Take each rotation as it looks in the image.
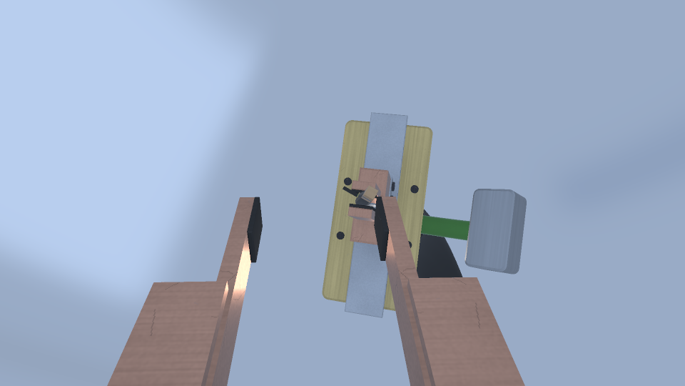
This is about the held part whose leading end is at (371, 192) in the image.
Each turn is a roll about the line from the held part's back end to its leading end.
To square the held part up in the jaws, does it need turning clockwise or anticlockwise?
Anticlockwise

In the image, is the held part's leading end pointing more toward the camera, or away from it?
Toward
